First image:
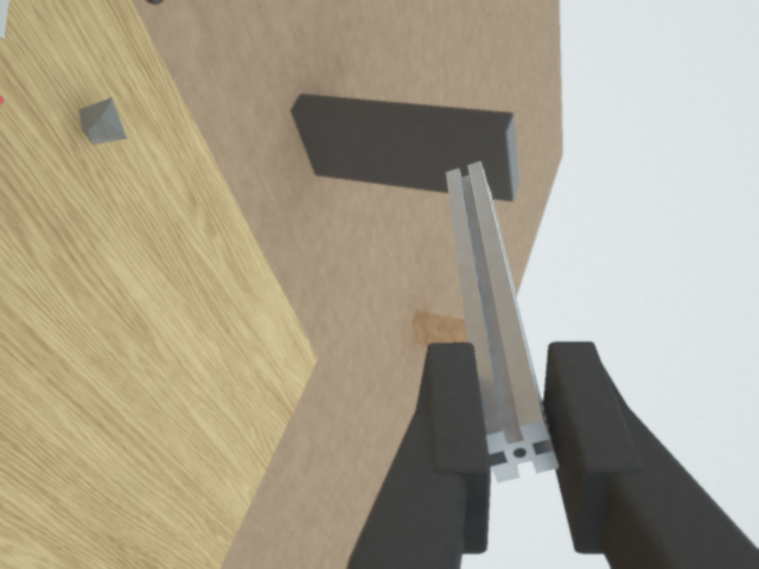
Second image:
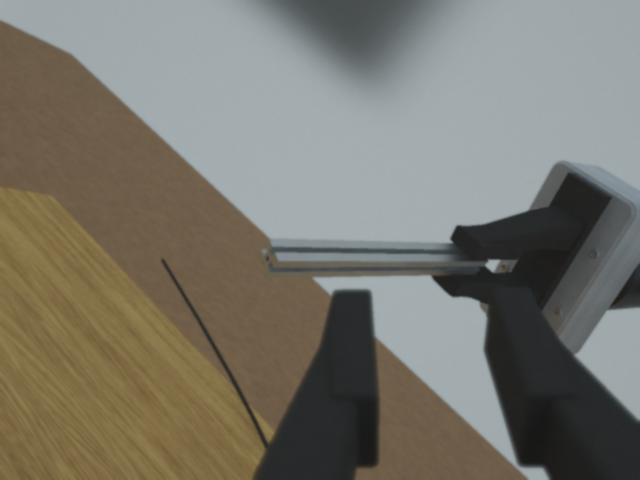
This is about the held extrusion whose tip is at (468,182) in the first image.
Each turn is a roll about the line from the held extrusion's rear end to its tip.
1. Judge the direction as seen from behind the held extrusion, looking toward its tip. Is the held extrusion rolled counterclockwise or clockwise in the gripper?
counterclockwise
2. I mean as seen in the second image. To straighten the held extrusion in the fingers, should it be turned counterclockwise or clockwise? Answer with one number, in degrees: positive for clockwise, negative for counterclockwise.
-18
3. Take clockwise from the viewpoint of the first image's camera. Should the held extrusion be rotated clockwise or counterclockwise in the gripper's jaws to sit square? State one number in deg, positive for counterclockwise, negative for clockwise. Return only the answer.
-18
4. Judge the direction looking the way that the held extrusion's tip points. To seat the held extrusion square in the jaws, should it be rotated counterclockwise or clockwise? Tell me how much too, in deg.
clockwise, 18°
